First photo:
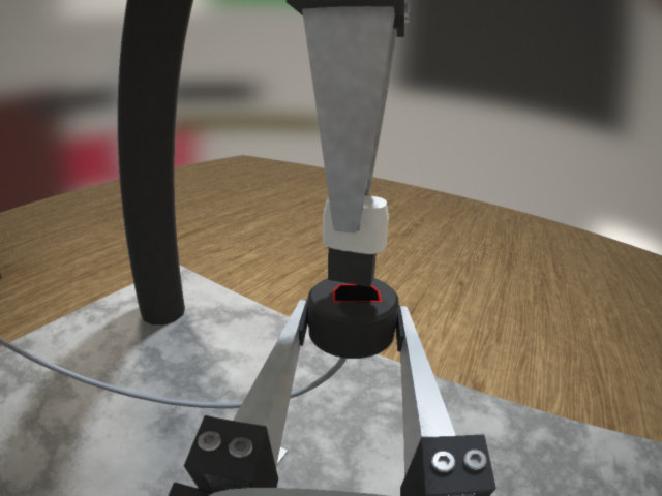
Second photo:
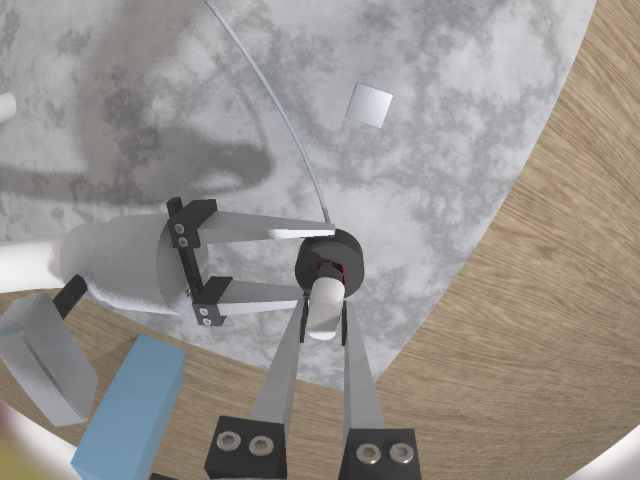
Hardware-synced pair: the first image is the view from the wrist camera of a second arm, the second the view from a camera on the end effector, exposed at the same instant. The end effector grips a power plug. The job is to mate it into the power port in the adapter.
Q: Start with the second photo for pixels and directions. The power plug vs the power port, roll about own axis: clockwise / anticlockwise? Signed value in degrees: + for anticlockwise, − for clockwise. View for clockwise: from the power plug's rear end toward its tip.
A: -18
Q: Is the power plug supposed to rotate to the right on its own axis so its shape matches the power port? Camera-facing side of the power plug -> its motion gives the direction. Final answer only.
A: No
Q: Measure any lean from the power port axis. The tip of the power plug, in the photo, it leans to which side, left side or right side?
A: right
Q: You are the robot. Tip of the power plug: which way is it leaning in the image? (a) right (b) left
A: a
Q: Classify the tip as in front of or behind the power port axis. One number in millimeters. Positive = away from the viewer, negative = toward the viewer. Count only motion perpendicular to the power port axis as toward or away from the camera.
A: -1.8
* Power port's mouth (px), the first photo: (356, 292)
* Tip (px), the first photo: (352, 276)
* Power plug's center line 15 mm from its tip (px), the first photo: (354, 242)
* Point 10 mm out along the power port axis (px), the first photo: (357, 271)
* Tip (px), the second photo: (329, 281)
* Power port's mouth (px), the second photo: (331, 276)
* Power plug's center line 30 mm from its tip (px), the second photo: (323, 318)
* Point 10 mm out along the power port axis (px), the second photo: (331, 286)
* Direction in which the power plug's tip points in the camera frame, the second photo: [0.12, -0.44, 0.89]
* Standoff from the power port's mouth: 7.9 mm
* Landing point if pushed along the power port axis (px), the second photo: (330, 273)
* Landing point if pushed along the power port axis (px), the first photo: (351, 293)
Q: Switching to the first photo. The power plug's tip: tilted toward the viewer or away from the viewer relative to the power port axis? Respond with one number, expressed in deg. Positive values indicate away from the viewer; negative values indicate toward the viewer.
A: 3
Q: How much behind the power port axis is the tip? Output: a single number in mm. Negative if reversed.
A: -0.5
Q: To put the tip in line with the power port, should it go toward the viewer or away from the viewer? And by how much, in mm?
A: Away, 0.5 mm
